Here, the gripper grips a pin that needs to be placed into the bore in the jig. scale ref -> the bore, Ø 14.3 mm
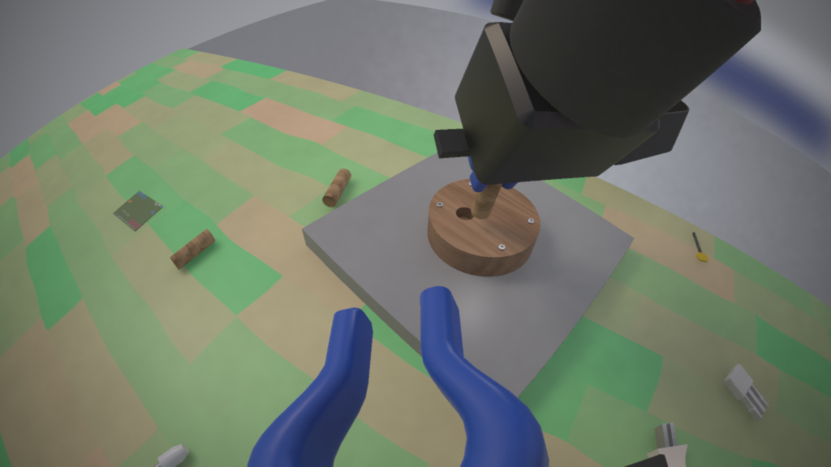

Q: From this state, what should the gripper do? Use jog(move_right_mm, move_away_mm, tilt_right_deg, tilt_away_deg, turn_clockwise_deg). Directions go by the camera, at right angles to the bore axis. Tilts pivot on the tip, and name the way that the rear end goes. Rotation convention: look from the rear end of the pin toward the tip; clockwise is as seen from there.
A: jog(-10.7, 7.1, -6, 7, 0)
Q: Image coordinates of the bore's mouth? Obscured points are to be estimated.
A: (465, 213)
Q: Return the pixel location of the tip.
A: (480, 211)
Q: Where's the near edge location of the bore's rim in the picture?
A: (463, 219)
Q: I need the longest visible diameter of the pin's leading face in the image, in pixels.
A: 19
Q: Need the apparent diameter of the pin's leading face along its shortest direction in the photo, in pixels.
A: 14
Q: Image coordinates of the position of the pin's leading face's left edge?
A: (471, 209)
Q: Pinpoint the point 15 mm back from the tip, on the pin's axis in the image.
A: (485, 198)
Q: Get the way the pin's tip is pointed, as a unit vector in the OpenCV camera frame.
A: [-0.11, 0.57, 0.81]
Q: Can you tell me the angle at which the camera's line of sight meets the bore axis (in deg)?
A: 48
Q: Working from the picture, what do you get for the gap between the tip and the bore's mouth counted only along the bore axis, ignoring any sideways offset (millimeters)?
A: 11
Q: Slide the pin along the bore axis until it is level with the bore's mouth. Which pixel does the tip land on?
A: (478, 222)
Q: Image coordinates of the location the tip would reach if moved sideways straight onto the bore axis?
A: (467, 202)
